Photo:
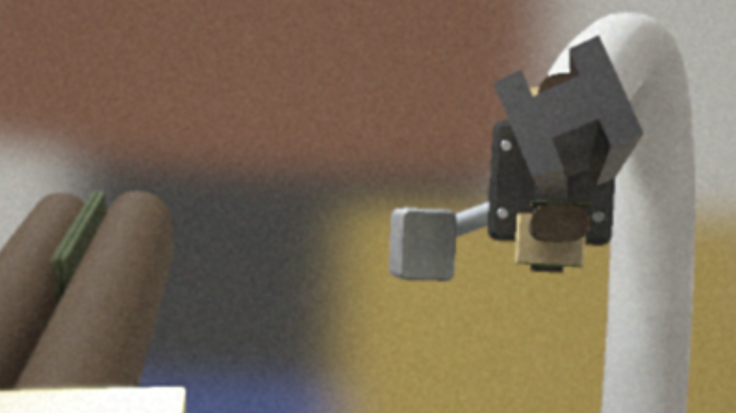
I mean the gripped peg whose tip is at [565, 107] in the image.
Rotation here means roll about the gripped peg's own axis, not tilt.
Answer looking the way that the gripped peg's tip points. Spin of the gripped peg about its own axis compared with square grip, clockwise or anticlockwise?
Clockwise
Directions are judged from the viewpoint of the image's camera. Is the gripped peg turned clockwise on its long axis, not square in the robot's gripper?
No
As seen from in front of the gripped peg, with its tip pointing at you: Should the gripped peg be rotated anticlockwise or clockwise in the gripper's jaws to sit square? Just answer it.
Clockwise
